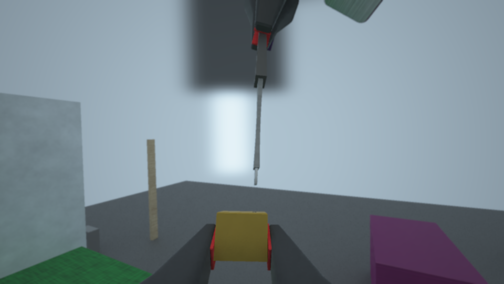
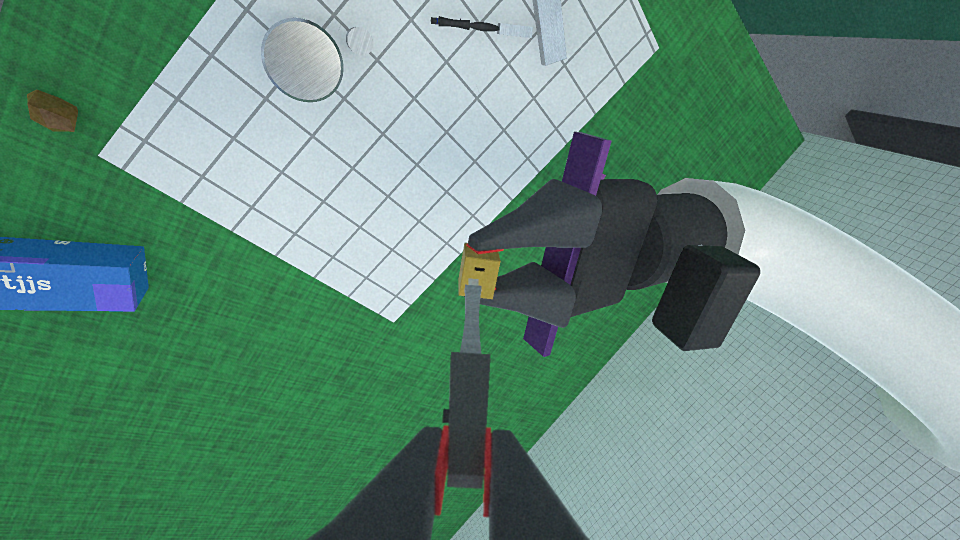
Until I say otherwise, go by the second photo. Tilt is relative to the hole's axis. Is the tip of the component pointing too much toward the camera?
No

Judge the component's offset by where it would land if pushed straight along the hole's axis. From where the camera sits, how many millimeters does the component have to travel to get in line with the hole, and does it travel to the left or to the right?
2.9 mm, to the right

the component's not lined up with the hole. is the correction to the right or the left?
to the right

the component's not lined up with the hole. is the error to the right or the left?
to the left

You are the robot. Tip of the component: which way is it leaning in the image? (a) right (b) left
a

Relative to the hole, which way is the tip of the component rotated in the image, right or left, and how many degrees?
Right, 3 degrees

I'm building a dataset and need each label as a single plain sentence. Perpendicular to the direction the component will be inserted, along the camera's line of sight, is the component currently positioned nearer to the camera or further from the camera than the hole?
It is positioned nearer to the camera.
